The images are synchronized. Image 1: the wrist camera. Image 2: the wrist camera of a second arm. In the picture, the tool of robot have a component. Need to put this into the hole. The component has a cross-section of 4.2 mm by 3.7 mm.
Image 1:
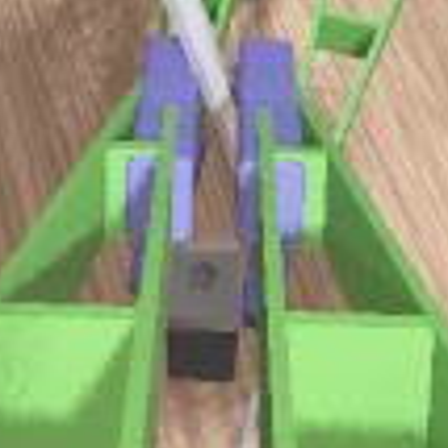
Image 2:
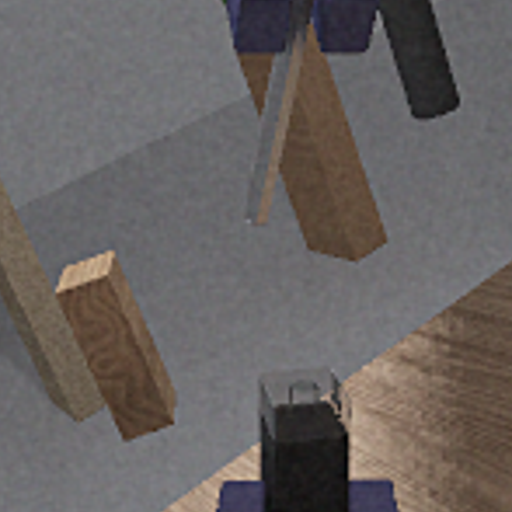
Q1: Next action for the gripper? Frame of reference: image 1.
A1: Swing the component's tail end 12° to the right, pivoting on its leading end. Shift the component 0.0084 m to the left and 0.0015 m toward the viewer. Then slide it straight in.
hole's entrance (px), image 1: [203, 275]
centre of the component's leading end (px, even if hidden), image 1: [260, 198]
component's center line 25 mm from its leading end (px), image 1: [230, 121]
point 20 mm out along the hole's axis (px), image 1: [204, 226]
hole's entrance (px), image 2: [304, 385]
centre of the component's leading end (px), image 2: [253, 221]
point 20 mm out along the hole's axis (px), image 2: [305, 268]
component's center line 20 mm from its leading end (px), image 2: [280, 93]
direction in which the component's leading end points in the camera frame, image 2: [-0.21, 0.96, 0.18]
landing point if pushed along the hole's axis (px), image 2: [254, 393]
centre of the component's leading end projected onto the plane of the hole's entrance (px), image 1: [253, 270]
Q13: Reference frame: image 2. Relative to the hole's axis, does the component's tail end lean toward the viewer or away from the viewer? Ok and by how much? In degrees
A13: 2° away
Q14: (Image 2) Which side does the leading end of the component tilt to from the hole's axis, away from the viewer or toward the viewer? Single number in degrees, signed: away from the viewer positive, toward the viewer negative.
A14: -2
